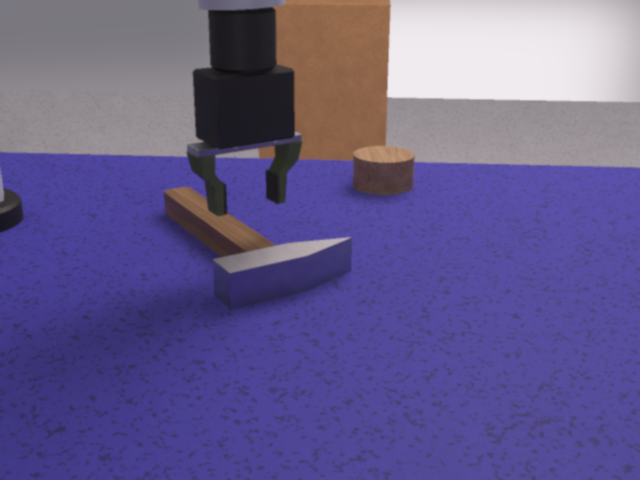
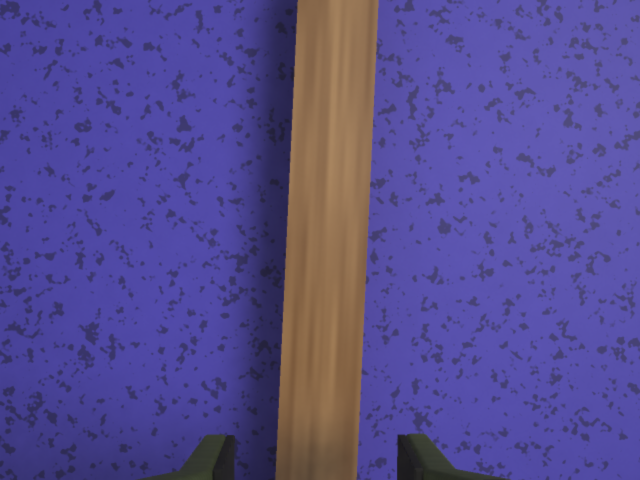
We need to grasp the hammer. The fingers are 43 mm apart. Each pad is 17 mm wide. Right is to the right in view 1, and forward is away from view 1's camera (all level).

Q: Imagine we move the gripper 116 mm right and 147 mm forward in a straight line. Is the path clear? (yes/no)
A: yes
